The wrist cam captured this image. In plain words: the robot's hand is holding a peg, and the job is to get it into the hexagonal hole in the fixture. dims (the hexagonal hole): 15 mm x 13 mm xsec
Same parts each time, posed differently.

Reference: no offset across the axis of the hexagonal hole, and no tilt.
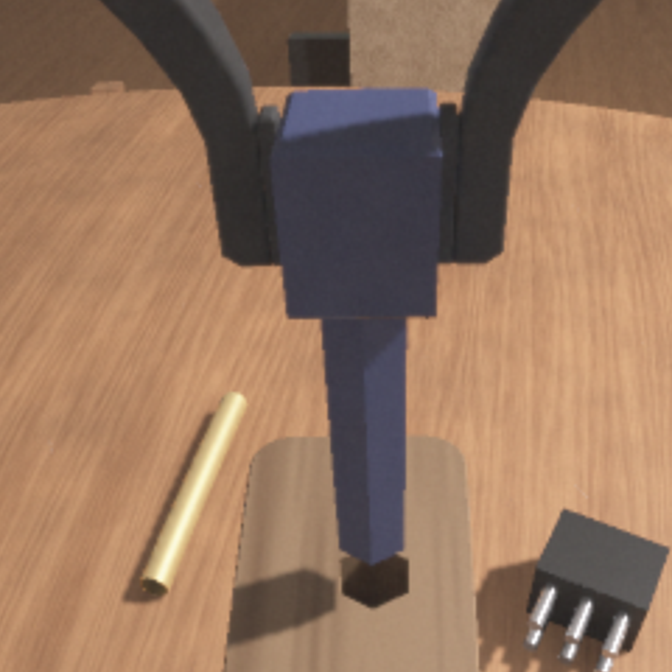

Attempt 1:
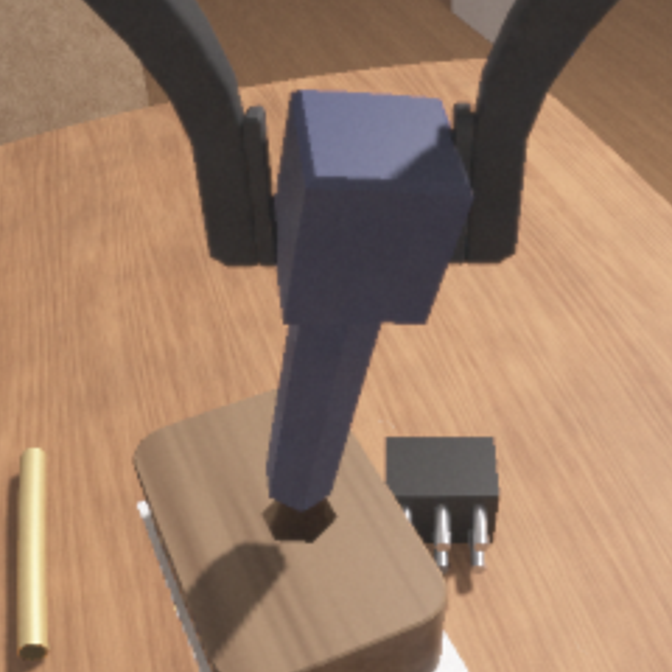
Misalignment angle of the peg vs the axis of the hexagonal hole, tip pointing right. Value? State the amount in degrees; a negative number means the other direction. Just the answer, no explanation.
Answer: -9.9

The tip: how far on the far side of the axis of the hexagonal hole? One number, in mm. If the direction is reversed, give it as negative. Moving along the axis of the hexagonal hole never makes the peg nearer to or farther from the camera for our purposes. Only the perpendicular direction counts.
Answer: -2.1

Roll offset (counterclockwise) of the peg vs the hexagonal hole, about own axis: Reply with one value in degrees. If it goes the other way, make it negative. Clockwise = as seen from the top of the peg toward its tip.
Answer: -14.8

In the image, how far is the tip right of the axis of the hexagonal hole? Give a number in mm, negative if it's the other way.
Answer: 0.6

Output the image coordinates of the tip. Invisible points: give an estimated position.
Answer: (297, 482)

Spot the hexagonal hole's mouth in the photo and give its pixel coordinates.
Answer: (299, 515)

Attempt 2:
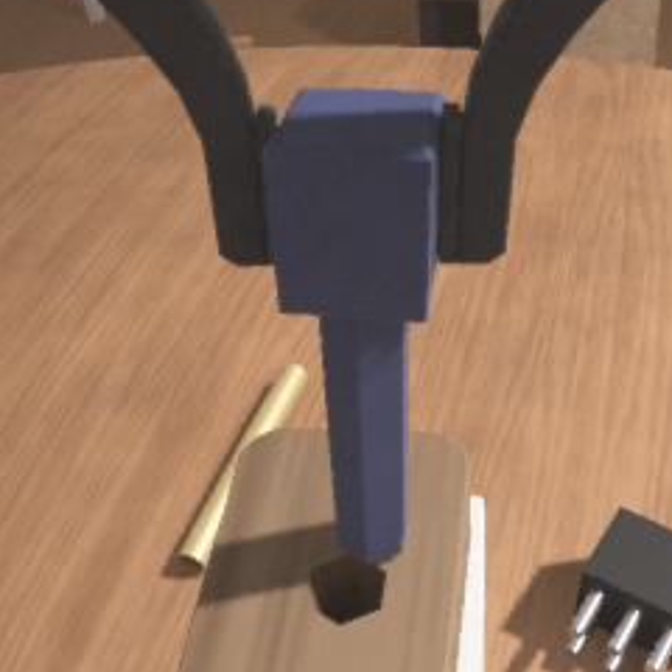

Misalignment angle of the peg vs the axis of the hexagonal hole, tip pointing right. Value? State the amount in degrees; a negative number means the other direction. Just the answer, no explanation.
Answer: -5.0

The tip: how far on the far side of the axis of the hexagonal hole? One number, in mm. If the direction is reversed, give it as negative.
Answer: 8.5

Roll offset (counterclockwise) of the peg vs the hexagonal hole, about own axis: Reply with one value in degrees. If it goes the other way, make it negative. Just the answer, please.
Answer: 0.0

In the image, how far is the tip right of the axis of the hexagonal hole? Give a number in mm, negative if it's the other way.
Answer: 6.2

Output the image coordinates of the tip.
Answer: (372, 537)

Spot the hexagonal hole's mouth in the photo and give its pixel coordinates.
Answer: (346, 588)
